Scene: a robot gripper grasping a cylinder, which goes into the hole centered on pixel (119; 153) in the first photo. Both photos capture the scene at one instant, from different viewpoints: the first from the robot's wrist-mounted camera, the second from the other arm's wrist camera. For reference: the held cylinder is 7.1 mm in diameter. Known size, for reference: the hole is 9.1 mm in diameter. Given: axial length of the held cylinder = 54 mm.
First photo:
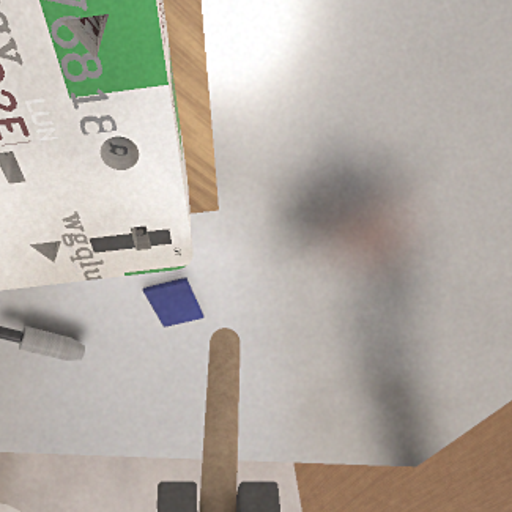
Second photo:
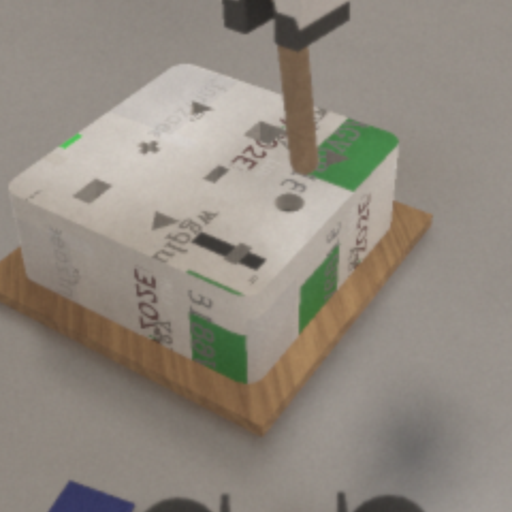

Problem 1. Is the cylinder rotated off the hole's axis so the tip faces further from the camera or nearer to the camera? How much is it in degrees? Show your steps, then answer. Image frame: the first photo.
If it were straight, the cylinder would be seen about 54° from end-on
It's seen about 54° from end-on
Its rear end leans 54 - 54 = 0°
=> 0°
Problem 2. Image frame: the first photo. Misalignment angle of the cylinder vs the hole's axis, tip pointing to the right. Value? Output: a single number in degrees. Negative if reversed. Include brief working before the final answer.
Tip at (225, 331)
30 mm back along its center line: (220, 449)
If it were straight, that would be at (239, 449)
The difference has a component of 18.4 px to the left
At about 4.9 px/mm, that's 18.4 / 4.9 = 3.8 mm
Its rear end leans asin(3.8 / 30) = 7° that way, so its tip points to the right
=> 7
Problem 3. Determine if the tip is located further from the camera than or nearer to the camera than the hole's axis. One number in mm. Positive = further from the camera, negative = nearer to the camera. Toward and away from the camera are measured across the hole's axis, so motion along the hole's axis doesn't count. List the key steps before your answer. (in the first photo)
The first photo: tip at (225, 331), hole at (119, 153)
The second photo: tip at (305, 172), hole at (289, 202)
Let g be the gap along the axis, d the offset away from the first photo's camera, and s the offset to the right in the first photo
s ≈ 22.8 mm
In the first photo it looks 37.0 mm out along the axis: 0.57 g + 0.81 d - 0.12 s = 37.0
In the second photo it looks 7.6 mm out along the axis: 0.78 g - 0.5 d - 0.37 s = 7.6
Solving: g = 35.8 mm, d = 23.8 mm
=> 23.8
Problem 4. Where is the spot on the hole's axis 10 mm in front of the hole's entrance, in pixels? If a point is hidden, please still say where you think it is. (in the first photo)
(118, 180)
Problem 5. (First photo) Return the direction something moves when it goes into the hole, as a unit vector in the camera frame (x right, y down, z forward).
[-0.05, -0.82, 0.57]
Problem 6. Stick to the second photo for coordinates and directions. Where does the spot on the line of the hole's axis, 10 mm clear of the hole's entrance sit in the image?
(289, 175)
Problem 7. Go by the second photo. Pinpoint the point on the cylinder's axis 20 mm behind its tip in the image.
(298, 101)
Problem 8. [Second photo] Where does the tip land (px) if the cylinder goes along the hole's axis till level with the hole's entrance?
(302, 278)
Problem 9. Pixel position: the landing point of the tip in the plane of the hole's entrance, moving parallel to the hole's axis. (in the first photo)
(213, 226)
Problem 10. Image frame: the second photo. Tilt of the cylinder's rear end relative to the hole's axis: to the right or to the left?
left
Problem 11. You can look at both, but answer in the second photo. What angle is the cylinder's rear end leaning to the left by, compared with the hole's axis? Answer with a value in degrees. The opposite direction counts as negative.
6
